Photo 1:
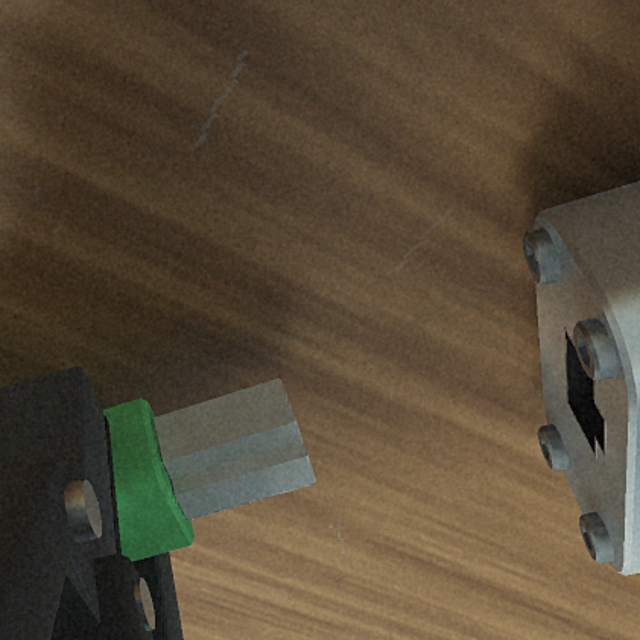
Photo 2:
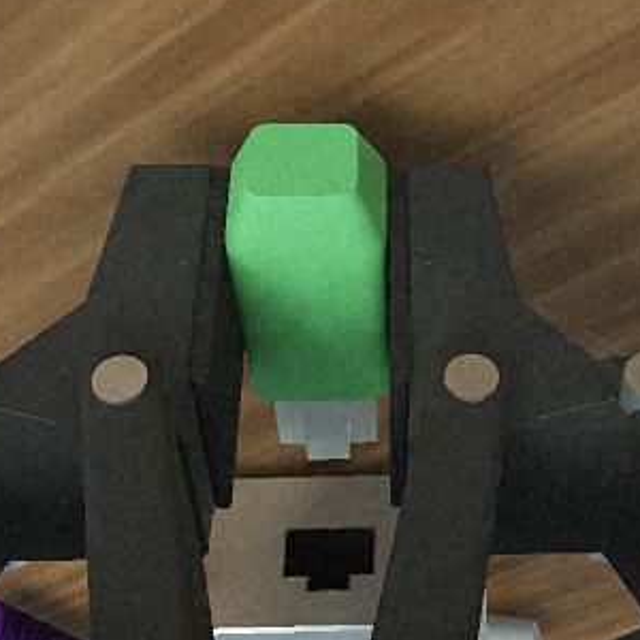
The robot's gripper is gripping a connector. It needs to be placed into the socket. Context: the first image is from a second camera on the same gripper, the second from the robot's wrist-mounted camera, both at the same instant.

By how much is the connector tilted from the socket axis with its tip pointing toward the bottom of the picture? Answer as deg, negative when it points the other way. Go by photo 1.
-2.8
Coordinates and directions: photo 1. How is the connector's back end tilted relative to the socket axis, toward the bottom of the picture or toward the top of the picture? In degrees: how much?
down, 2.8°
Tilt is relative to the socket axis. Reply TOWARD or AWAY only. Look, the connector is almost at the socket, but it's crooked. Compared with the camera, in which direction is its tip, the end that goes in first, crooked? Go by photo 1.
AWAY
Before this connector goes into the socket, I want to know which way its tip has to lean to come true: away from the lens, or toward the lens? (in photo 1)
Toward the lens
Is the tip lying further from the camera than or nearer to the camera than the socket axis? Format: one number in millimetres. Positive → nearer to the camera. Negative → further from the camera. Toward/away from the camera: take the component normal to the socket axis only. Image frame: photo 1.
0.3
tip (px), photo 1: [298, 431]
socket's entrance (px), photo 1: [580, 392]
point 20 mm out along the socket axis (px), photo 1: [379, 441]
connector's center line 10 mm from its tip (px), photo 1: [212, 457]
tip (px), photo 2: [329, 420]
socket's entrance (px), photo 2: [329, 551]
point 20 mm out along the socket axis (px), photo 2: [316, 471]
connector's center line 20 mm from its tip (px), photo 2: [320, 327]
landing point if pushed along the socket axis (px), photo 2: [345, 536]
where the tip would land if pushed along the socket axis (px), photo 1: [571, 362]
